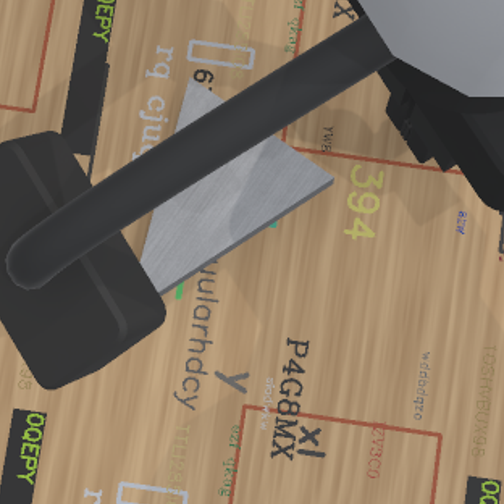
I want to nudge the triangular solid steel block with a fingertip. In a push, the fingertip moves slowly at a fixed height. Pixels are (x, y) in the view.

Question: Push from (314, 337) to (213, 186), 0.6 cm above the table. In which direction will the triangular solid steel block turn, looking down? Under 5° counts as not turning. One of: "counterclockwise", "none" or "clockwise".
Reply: none
